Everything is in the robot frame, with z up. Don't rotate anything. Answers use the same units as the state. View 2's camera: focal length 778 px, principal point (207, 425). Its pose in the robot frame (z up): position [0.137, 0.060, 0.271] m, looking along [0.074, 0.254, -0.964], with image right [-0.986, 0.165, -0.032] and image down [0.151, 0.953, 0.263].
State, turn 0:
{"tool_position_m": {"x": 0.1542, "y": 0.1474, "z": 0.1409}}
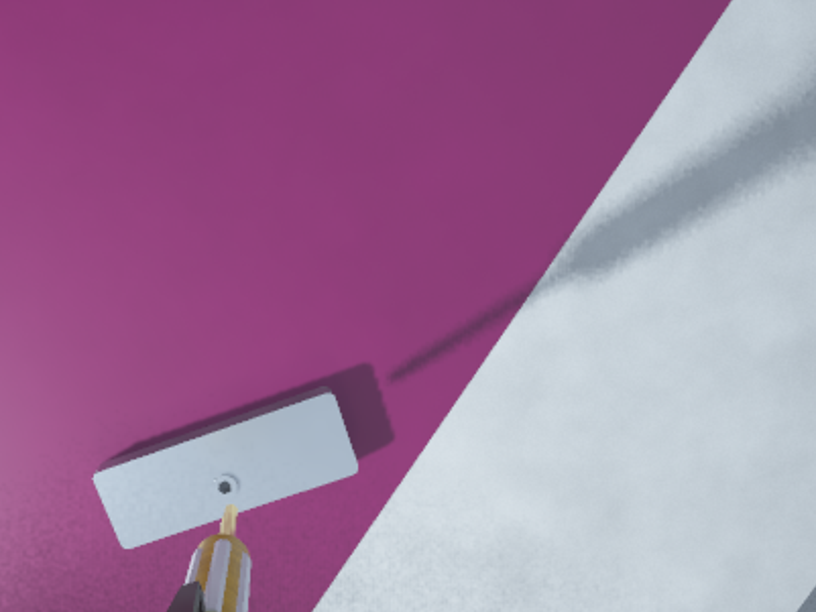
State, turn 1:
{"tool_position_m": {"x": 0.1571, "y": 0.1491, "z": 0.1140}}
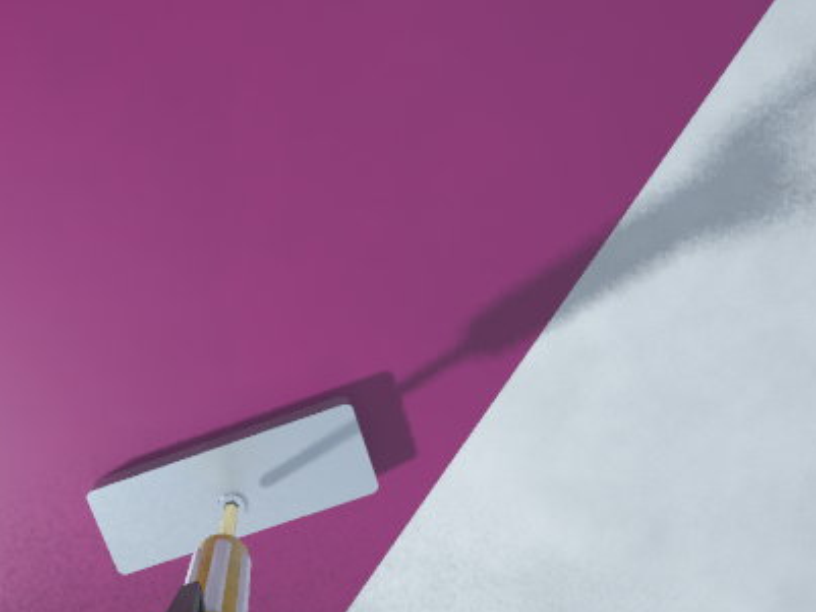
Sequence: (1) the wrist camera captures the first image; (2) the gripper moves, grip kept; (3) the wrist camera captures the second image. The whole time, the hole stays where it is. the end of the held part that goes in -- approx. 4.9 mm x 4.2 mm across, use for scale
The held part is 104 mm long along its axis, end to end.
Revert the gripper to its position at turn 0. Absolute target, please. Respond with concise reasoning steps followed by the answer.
Now at {"x": 0.1571, "y": 0.1491, "z": 0.1140}
Move by {"x": -0.0029, "y": -0.0017, "z": 0.0269}
x: 0.1571 - 0.0029 = 0.1542
y: 0.1491 - 0.0017 = 0.1474
z: 0.1140 + 0.0269 = 0.1409
Answer: {"x": 0.1542, "y": 0.1474, "z": 0.1409}
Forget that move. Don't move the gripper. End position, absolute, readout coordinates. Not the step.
{"x": 0.1571, "y": 0.1491, "z": 0.1140}
